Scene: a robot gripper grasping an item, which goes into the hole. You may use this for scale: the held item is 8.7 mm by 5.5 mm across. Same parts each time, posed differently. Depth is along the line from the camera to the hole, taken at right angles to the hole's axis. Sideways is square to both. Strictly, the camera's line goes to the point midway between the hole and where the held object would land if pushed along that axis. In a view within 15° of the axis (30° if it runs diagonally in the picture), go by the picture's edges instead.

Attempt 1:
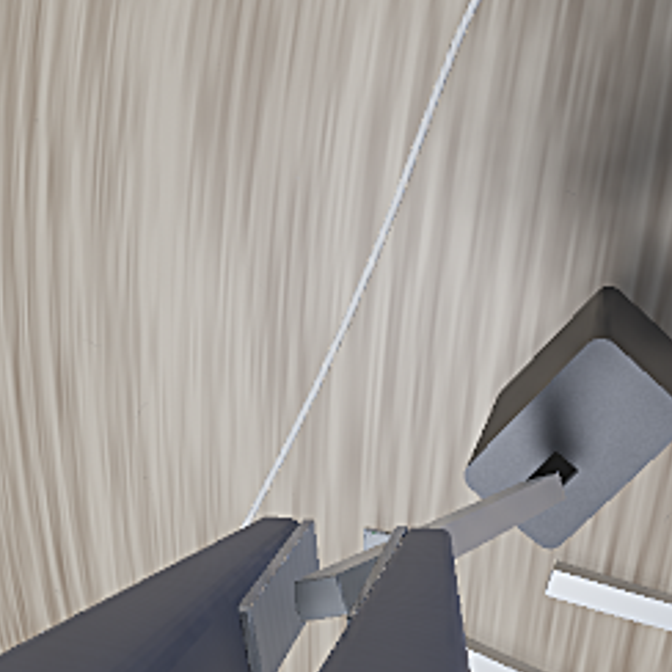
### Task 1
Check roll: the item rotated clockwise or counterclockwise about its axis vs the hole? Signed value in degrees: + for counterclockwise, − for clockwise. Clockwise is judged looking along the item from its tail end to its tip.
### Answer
-27
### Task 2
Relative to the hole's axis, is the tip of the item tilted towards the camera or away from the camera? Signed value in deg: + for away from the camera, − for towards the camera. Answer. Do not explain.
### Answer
10
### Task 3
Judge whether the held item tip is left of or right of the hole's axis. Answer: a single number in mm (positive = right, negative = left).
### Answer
-1.1
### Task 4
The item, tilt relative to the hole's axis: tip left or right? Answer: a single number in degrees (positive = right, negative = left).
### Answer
20
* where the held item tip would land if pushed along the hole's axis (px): (549, 466)
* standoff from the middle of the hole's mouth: 11.2 mm

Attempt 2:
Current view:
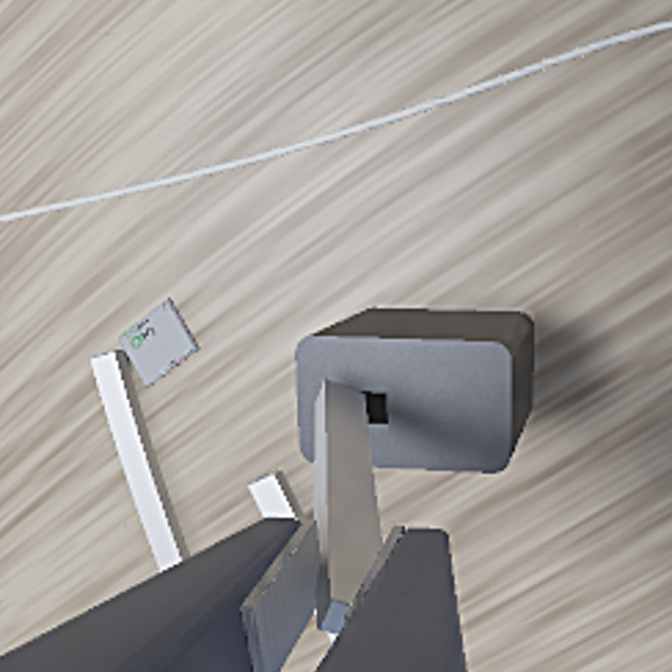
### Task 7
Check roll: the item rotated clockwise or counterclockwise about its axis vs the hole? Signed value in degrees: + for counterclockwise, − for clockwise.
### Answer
-26
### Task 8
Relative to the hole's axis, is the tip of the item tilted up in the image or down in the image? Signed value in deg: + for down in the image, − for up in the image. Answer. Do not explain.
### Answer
-11
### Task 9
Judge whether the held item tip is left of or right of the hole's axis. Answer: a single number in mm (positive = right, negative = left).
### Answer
-4.1
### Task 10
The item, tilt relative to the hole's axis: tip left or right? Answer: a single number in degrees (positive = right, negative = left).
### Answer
-18
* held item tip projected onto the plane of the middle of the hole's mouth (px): (344, 394)
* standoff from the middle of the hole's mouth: 3.1 mm

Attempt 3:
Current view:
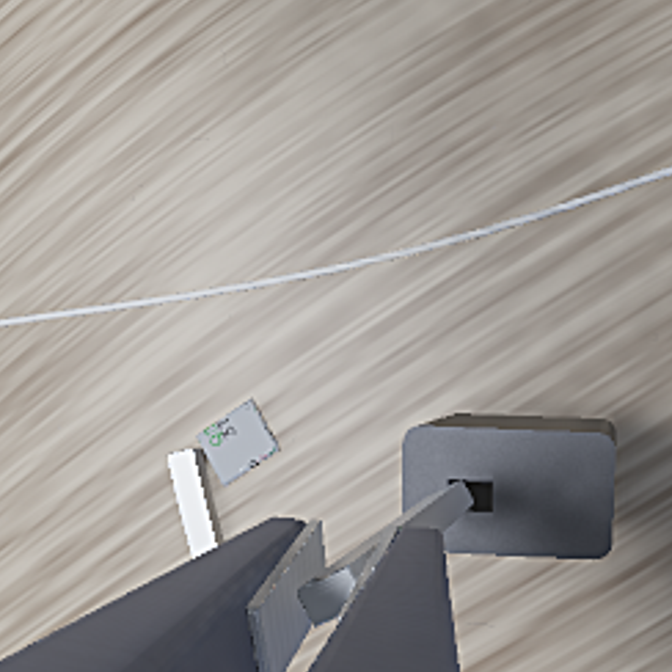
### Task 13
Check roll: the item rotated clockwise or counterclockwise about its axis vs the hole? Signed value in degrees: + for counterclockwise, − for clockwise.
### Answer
29
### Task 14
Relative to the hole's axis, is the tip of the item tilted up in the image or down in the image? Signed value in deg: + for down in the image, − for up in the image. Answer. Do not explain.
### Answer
-1
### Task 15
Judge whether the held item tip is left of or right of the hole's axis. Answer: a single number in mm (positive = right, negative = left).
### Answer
-3.2
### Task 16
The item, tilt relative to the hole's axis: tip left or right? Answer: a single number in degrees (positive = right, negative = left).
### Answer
1
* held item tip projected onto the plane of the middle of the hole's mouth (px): (455, 496)
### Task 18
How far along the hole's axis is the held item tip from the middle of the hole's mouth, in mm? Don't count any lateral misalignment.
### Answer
Unclear when looking along the axis: roughly 0 to 19 mm. A look from the side would help.

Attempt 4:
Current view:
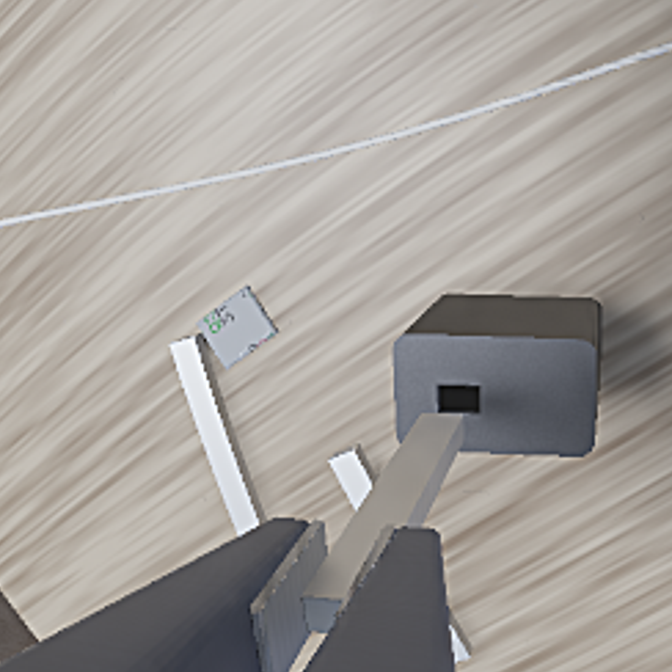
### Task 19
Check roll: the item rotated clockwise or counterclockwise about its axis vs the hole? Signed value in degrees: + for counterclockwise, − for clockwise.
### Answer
0
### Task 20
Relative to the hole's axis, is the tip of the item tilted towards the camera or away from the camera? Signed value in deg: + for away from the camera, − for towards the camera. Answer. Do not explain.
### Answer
0
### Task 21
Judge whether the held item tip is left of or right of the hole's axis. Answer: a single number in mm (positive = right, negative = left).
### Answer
0.0
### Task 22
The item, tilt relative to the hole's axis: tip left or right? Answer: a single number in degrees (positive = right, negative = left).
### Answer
0
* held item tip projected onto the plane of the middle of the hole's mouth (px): (458, 399)
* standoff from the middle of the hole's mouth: 18.0 mm

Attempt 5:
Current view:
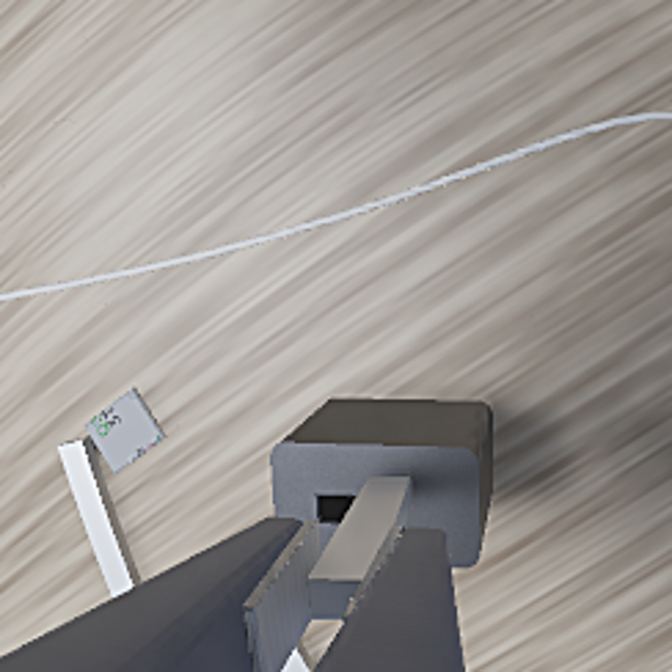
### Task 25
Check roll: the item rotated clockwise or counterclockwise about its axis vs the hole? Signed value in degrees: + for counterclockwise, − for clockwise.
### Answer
0
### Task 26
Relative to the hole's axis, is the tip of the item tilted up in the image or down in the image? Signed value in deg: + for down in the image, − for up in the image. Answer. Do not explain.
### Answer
6
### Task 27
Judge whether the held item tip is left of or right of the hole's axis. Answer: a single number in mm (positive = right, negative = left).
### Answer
12.3
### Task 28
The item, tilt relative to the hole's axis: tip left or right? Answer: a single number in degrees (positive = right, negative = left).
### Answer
-5
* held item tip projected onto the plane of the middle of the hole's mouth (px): (393, 484)
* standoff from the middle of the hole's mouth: 3.0 mm
